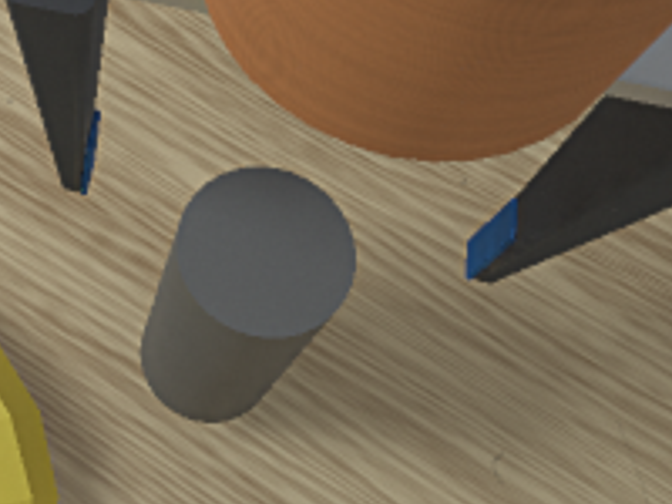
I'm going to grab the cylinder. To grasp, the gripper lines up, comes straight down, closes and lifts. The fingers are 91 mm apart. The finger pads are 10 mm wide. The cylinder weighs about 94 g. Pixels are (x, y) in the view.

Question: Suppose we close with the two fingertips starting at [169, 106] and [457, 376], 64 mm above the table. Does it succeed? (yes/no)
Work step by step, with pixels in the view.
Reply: Way in: clear.
The fingers overlap it by 30 mm from their tips.
They meet a corner or a slope.
That's too steep for friction to hold.
Answer: no
